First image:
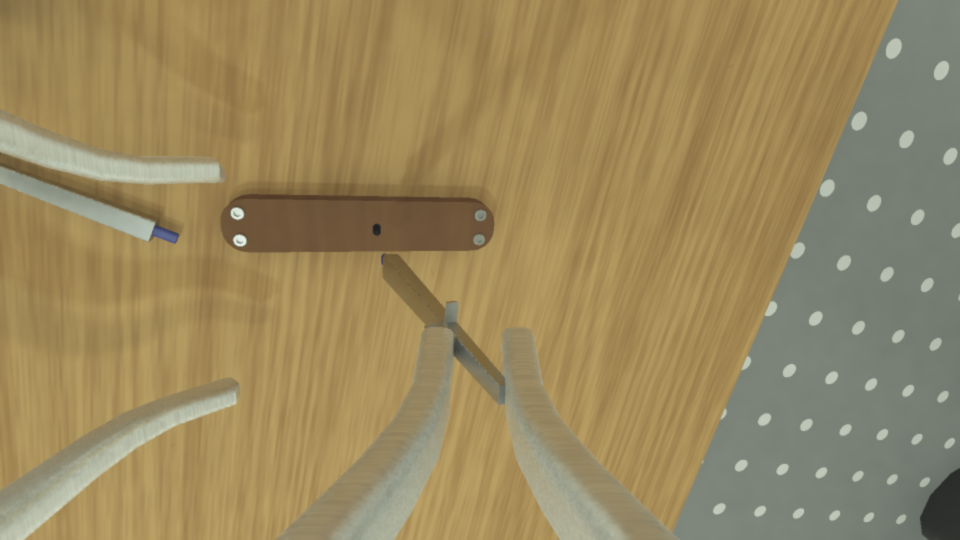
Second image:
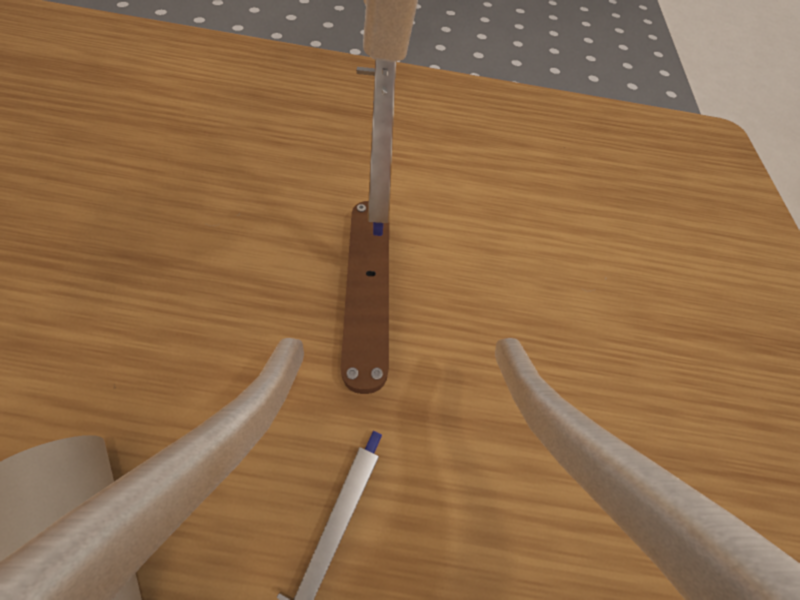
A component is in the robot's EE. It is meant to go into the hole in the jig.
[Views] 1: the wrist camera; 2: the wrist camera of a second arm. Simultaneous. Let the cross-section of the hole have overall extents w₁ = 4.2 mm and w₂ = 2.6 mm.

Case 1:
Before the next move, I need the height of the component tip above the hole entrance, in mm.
24.9

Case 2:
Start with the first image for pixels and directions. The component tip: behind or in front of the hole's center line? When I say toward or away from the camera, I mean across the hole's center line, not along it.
Behind

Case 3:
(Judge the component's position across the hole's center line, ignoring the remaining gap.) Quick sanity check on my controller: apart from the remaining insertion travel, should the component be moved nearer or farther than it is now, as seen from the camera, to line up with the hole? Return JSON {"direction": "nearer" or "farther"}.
{"direction": "nearer"}

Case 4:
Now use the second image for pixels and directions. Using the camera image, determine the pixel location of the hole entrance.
(370,273)

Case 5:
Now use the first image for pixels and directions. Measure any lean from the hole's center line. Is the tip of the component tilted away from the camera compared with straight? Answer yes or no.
no

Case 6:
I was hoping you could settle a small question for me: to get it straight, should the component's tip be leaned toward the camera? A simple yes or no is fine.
No

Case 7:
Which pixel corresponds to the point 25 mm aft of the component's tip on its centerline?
(411,289)

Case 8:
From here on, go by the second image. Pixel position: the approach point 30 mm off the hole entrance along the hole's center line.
(371,227)

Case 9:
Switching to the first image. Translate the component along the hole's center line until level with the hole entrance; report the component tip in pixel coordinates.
(380,236)

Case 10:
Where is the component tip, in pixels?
(384,259)

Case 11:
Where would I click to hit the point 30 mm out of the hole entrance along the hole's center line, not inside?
(380,256)

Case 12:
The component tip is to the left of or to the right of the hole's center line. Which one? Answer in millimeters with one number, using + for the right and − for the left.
1.0

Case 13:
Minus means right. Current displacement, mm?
-1.0 mm

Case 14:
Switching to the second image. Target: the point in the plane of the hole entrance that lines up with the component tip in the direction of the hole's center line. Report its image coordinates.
(376,271)

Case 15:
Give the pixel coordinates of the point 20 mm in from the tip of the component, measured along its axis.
(380,183)

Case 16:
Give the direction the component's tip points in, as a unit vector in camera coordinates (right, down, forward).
[-0.09, 0.66, 0.75]

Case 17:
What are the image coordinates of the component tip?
(377,234)

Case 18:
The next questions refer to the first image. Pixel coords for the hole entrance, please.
(376,229)

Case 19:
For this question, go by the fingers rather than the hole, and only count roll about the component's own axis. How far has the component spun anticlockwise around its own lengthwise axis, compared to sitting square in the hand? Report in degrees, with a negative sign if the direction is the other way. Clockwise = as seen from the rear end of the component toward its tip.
-6

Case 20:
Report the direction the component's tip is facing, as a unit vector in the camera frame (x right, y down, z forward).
[-0.44, -0.33, 0.84]

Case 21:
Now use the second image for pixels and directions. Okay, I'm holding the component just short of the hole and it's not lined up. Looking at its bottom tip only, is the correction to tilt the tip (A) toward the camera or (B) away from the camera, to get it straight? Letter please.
B

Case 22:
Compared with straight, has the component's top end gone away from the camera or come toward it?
Away
